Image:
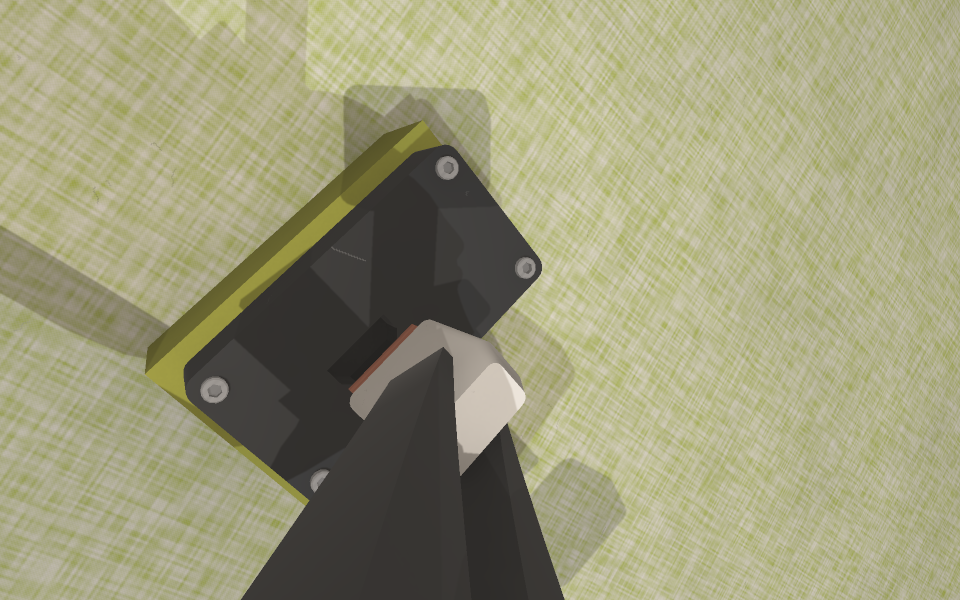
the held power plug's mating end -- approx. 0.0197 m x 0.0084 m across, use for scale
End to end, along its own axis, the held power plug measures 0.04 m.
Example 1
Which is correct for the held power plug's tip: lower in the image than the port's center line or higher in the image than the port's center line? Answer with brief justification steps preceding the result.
Leading end at [392, 368], port at [367, 353]
Gap along the axis ≈ 25.1 mm
Pushed straight in, it lands at [361, 347]
Its miss has a component of 7.1 px toward the top of the picture
Scale that way ≈ 3.81 px/mm
Offset = 7.1 / 3.81 = 1.9 mm
Final answer: higher

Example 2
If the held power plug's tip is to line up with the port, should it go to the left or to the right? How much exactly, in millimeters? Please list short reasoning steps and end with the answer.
Leading end at [392, 368], port at [367, 353]
Gap along the axis ≈ 25.1 mm
Pushed straight in, it lands at [361, 347]
Its miss has a component of 5.9 px to the left
Scale that way ≈ 3.81 px/mm
Offset = 5.9 / 3.81 = 1.5 mm
Final answer: 1.5 mm right
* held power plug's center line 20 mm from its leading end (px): [427, 390]
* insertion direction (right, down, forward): [-0.44, -0.12, 0.89]
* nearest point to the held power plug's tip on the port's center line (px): [399, 375]
